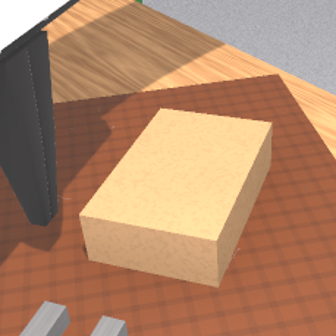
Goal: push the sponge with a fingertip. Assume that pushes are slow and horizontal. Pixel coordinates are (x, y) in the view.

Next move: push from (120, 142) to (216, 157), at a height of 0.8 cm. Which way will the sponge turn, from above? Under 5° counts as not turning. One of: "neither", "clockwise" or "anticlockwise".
clockwise
